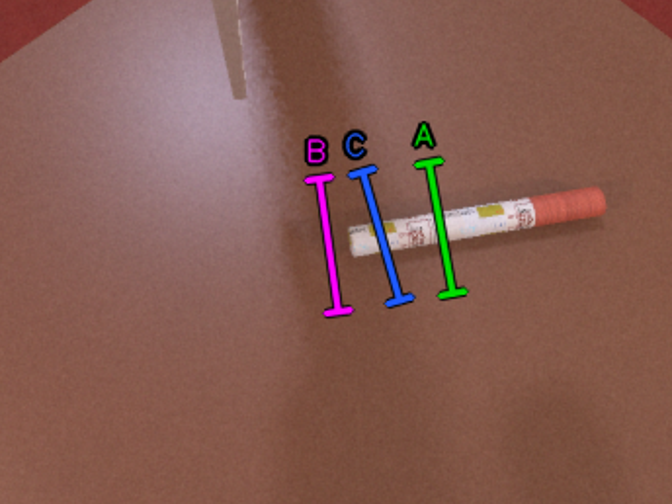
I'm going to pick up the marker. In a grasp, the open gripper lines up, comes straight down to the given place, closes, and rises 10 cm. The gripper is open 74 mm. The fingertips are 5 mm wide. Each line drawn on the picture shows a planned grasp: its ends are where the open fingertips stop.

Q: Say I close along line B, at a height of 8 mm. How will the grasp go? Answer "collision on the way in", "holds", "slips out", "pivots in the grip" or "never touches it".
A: never touches it
